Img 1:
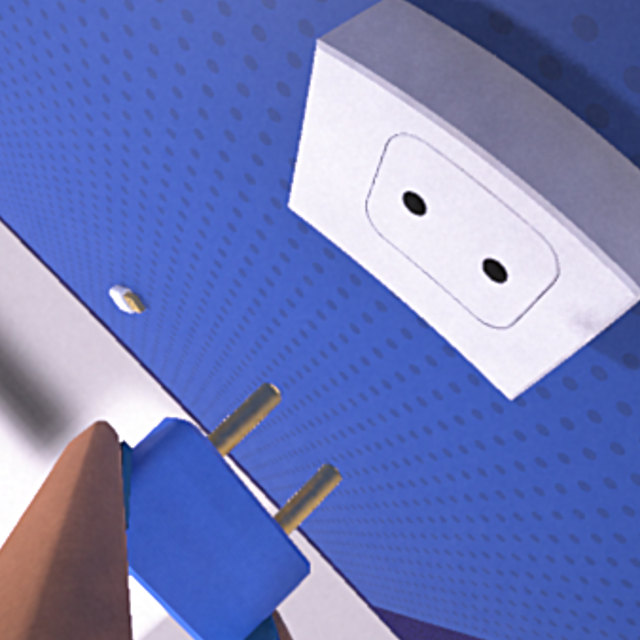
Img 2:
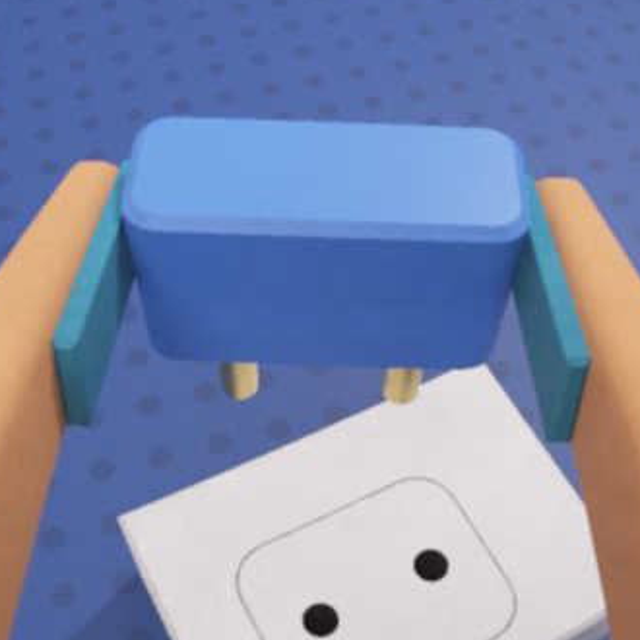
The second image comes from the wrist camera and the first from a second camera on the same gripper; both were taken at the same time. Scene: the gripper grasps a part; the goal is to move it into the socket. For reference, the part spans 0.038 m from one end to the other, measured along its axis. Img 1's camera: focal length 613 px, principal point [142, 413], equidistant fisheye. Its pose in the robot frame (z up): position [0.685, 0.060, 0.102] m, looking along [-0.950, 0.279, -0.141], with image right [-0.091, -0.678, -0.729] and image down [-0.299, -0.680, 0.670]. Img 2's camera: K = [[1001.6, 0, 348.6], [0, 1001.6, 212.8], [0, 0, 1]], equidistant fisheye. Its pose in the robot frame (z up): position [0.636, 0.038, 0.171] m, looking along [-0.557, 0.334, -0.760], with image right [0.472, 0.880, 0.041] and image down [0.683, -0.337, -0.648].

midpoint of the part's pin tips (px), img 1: [305, 431]
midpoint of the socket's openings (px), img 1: [454, 236]
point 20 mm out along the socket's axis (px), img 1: [393, 302]
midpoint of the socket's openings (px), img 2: [376, 592]
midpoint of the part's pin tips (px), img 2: [319, 388]
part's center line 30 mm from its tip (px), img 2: [325, 227]
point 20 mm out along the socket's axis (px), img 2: [386, 545]
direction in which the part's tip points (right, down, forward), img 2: [-0.04, 0.65, 0.76]
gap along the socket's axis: 42.6 mm
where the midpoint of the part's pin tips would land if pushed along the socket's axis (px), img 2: [315, 526]
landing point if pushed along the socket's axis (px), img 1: [442, 284]
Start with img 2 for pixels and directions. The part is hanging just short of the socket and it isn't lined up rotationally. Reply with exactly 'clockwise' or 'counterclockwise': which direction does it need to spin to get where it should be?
counterclockwise
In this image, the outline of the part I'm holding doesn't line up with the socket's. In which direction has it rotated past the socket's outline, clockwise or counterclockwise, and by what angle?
Clockwise, 29°.
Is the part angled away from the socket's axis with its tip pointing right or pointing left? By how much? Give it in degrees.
0 deg
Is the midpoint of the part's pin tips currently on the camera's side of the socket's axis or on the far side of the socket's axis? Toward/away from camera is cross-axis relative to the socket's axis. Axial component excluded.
far side
